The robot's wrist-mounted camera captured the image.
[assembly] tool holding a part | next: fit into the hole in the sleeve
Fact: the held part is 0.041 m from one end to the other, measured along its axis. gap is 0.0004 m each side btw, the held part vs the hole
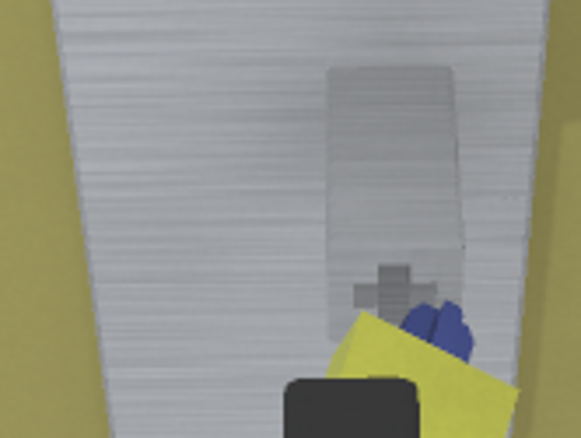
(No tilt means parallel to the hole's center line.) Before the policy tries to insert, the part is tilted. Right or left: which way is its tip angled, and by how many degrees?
Right, 15 degrees

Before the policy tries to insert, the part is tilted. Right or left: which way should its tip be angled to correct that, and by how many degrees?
Left, 15 degrees

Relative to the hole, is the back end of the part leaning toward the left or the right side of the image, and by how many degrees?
Toward the left side, 15 degrees

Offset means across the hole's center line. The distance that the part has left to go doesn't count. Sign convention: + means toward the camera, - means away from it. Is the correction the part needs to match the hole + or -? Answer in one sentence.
The correction is +.

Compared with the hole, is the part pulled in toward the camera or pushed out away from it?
Pushed out

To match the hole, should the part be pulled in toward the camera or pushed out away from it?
Pulled in

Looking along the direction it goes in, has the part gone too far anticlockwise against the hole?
No

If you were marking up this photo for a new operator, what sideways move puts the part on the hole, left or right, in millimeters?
Left, 4 mm

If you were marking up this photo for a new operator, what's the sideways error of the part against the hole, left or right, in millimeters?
Right, 4 mm
